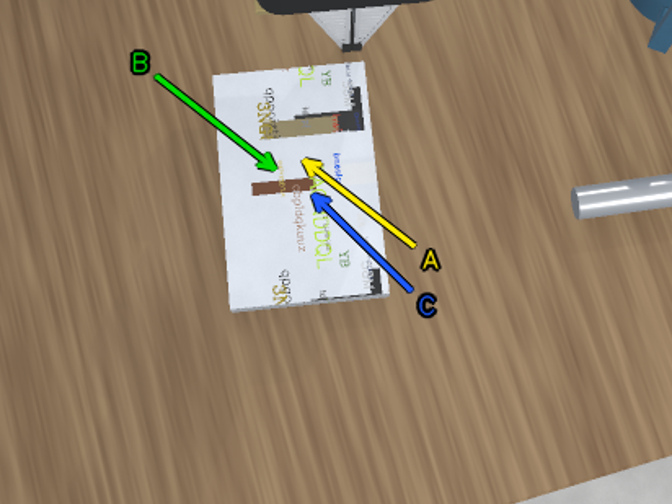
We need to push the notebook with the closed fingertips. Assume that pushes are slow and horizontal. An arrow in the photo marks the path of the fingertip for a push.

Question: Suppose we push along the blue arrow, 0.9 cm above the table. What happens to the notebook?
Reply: It slides, and turns clockwise by about 10° (seen from above).
